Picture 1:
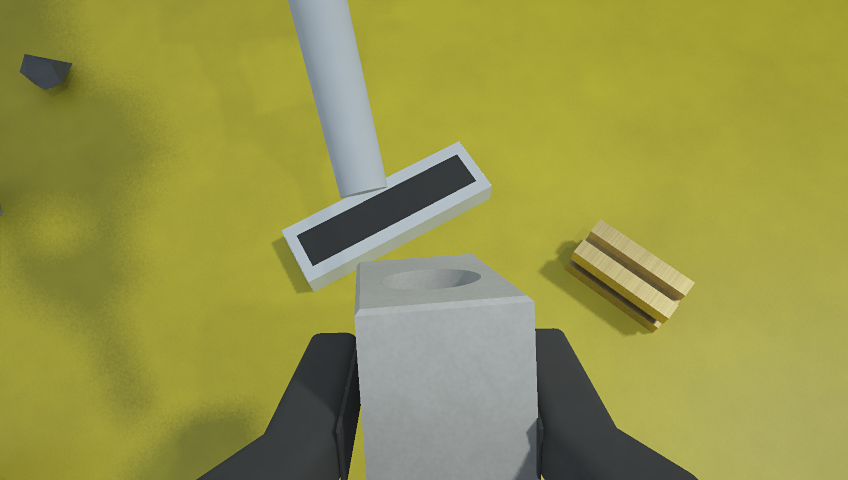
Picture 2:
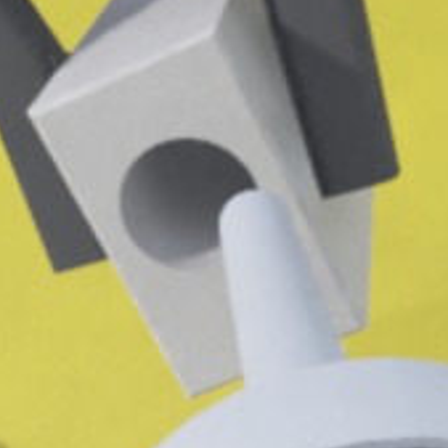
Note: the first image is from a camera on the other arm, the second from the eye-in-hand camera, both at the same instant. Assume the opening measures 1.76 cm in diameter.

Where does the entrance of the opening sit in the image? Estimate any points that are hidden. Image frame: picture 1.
(430, 278)
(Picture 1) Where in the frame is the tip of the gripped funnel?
(364, 192)
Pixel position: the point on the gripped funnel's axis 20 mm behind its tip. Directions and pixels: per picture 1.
(335, 74)
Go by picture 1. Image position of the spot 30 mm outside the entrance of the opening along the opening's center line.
(420, 100)
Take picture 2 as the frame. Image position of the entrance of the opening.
(189, 205)
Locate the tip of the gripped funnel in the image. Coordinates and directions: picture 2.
(255, 224)
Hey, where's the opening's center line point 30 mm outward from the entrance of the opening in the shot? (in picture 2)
(153, 309)
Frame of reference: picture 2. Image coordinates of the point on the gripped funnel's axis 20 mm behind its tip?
(276, 301)
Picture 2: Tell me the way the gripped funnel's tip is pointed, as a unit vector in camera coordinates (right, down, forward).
[-0.14, -0.41, 0.90]
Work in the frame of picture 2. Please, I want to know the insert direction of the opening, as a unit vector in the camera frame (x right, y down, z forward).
[0.06, -0.40, 0.92]
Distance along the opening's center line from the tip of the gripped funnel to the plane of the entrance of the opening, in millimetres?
15.4 mm
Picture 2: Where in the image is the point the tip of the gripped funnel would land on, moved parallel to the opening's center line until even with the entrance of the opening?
(266, 176)
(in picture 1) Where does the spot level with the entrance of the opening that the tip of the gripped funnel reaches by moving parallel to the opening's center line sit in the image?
(370, 282)
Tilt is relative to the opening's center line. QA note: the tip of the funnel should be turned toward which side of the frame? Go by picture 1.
Left
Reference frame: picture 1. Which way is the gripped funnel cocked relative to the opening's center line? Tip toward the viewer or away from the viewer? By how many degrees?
5° toward
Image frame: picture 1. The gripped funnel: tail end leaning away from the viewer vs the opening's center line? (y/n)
Yes
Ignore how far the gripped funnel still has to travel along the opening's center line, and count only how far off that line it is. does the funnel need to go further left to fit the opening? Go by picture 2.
yes
